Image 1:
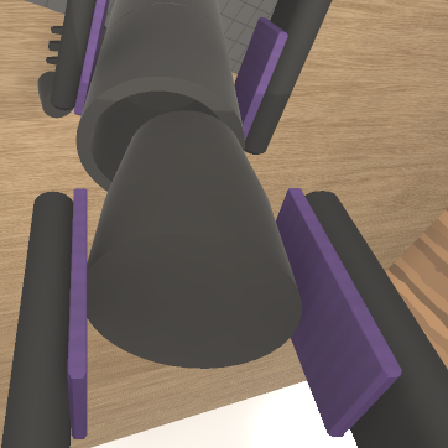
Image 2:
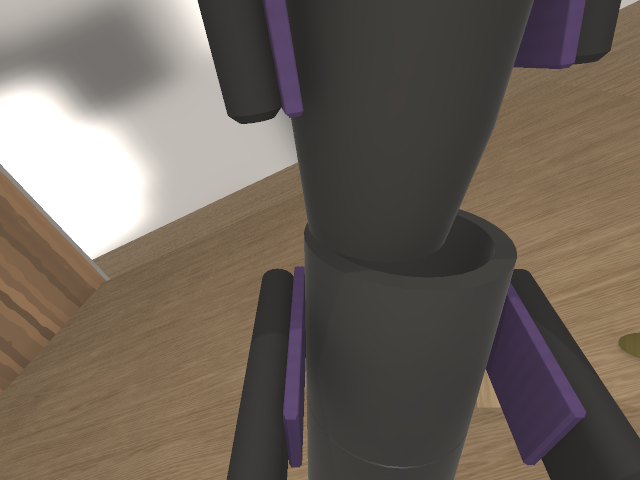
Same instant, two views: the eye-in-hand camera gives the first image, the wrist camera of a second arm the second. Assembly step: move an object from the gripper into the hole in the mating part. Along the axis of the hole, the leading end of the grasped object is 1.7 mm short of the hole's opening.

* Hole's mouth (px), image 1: (157, 149)

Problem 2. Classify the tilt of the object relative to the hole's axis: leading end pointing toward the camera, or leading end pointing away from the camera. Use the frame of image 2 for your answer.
Away
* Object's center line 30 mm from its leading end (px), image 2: (400, 15)
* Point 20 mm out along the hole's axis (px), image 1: (154, 221)
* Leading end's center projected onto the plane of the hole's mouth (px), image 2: (375, 233)
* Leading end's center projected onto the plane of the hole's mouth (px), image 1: (182, 153)
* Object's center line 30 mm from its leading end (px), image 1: (185, 276)

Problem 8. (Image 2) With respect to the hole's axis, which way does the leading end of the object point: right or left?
Left

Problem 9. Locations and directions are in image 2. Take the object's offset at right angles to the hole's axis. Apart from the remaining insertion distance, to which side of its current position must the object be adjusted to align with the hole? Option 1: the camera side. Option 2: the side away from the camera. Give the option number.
2
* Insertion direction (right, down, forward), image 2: [-0.01, 0.90, 0.43]
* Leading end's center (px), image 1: (183, 158)
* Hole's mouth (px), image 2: (405, 232)
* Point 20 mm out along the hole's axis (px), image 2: (419, 110)

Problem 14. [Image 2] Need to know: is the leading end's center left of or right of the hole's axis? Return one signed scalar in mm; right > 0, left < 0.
-5.0

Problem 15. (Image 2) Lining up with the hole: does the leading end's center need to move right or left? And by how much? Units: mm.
Right, 5.0 mm
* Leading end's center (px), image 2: (375, 224)
